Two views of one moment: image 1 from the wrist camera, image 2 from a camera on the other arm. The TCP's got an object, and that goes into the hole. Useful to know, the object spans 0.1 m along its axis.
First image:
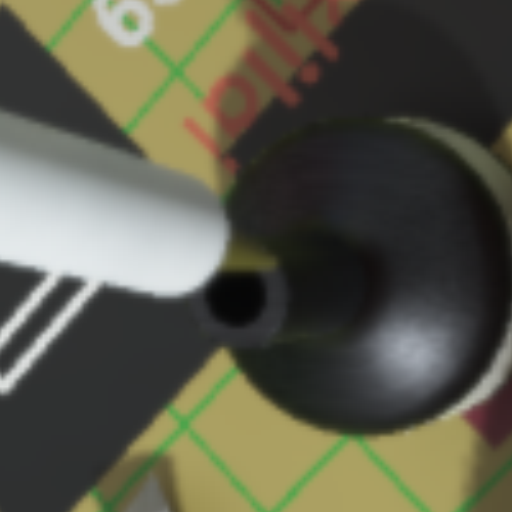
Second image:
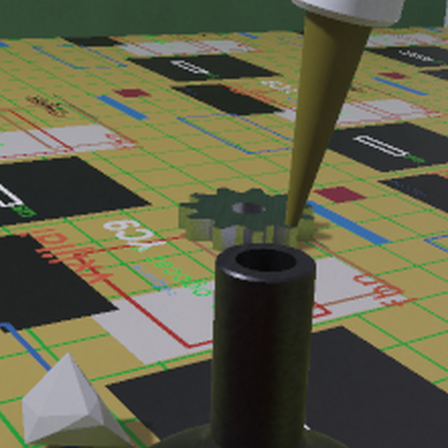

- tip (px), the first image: [271, 261]
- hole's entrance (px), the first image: [235, 294]
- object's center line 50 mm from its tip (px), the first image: [93, 212]
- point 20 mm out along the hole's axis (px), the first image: [172, 303]
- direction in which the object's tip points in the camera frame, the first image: [0.49, 0.15, 0.86]
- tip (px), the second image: [291, 224]
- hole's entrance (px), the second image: [266, 260]
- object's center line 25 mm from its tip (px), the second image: [333, 46]
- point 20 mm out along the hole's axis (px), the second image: [273, 131]
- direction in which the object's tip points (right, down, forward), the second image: [-0.24, 0.88, 0.40]
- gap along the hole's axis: 9.7 mm
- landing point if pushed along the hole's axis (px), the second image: [287, 288]
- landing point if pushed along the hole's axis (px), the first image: [299, 258]
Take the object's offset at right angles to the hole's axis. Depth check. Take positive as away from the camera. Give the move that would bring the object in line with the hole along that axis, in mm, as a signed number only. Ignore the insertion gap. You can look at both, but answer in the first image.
+10.1
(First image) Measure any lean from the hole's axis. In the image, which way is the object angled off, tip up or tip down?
Tip down
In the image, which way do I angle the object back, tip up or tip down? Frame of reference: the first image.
Tip up
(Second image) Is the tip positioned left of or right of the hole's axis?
right
